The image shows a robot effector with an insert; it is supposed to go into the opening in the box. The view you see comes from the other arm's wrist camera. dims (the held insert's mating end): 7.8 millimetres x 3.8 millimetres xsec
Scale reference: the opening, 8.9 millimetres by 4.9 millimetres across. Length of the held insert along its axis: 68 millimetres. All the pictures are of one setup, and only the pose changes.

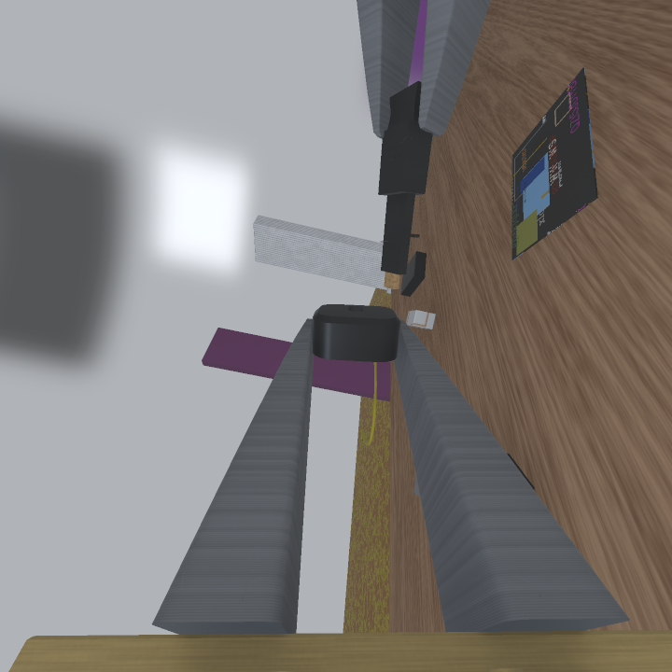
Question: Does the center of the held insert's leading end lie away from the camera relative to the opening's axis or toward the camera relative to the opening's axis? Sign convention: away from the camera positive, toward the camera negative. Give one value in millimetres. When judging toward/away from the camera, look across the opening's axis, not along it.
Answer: 13
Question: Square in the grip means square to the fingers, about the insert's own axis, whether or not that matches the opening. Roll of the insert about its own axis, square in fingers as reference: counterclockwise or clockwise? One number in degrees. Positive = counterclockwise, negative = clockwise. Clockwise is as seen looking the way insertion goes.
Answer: -19
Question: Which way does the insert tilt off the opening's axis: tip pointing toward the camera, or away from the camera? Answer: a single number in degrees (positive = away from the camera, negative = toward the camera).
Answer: 1
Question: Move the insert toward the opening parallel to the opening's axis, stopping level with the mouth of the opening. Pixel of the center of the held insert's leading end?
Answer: (389, 303)

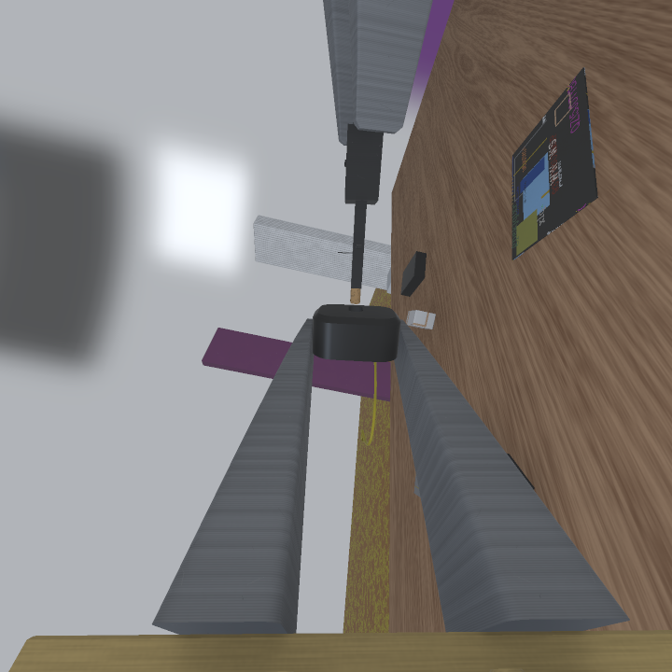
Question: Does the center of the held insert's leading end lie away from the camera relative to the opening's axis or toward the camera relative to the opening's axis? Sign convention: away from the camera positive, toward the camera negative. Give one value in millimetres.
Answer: 0
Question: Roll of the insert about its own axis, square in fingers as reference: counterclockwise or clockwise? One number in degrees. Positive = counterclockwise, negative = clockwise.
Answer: -16
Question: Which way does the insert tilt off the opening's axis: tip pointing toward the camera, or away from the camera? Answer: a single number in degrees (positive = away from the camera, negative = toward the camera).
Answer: 0
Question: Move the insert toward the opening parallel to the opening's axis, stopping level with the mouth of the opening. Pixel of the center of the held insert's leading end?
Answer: (354, 308)

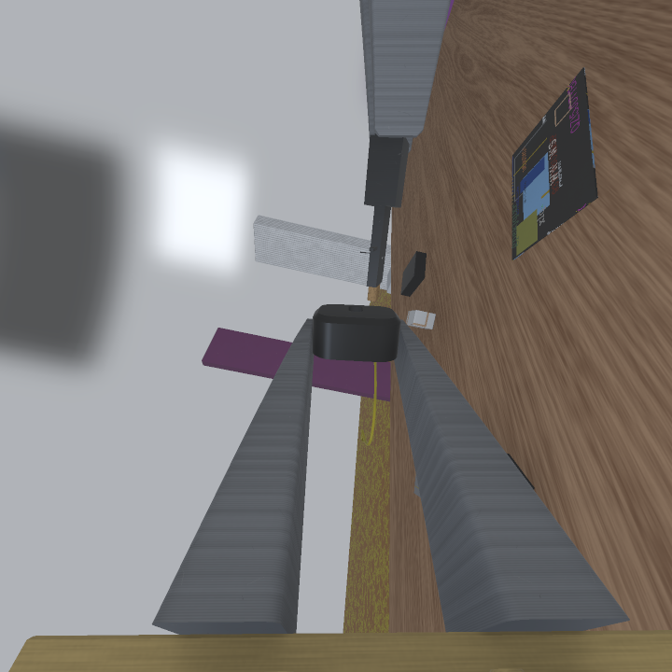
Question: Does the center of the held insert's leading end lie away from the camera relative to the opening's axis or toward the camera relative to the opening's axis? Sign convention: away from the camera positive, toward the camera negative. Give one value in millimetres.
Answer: 10
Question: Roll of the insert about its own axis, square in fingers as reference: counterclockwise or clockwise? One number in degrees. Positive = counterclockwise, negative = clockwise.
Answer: -17
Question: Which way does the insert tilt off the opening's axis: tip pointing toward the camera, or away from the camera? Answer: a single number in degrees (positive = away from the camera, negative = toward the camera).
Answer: 4
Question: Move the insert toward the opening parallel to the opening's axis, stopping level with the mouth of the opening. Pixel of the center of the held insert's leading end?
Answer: (372, 304)

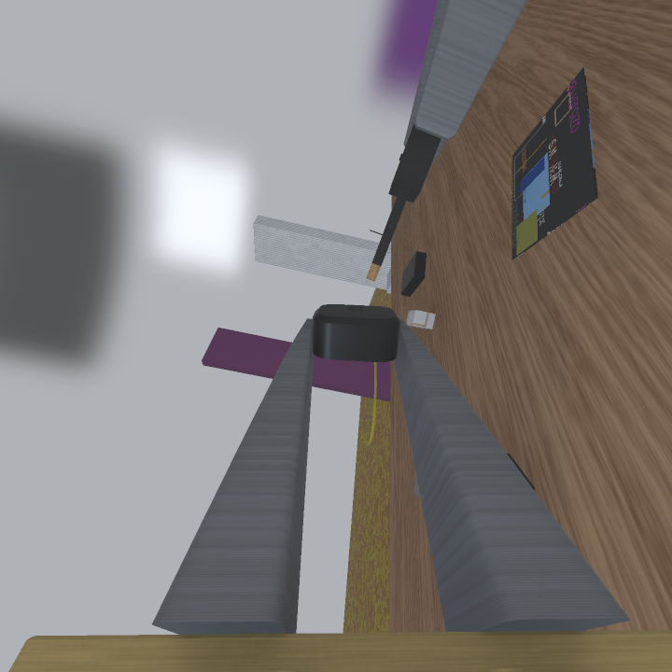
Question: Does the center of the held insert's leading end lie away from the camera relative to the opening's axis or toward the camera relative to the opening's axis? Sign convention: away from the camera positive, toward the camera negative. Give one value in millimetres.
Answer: 12
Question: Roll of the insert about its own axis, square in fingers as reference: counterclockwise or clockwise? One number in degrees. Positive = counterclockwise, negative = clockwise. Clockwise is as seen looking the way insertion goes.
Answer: -4
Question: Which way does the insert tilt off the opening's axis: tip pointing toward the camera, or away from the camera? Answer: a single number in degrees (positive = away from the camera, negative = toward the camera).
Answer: -9
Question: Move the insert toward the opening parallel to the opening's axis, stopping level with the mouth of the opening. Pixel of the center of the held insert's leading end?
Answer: (368, 303)

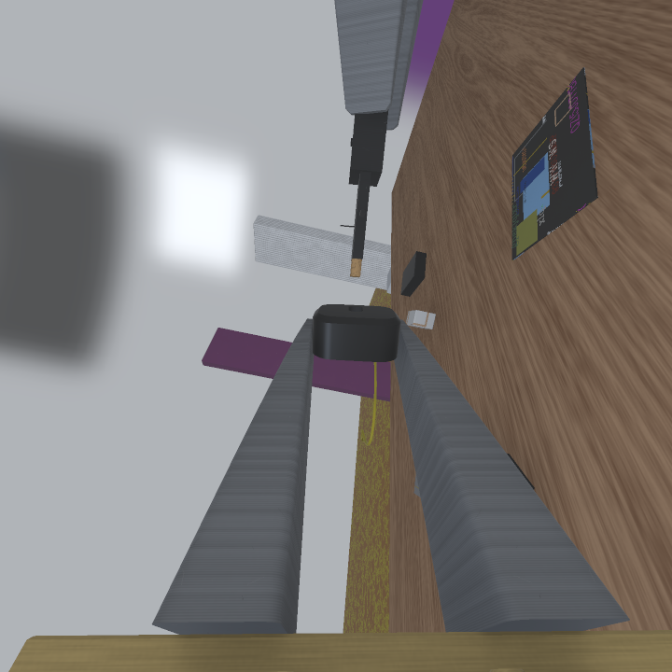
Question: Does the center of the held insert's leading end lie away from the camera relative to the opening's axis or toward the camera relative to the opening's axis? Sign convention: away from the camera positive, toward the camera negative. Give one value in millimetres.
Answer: 2
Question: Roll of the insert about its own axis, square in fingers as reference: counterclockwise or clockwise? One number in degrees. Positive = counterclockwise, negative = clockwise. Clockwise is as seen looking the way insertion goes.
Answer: 17
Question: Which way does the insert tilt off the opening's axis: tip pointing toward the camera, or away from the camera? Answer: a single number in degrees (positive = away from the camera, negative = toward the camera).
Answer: -11
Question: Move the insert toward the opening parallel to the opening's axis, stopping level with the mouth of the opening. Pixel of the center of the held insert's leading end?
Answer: (353, 307)
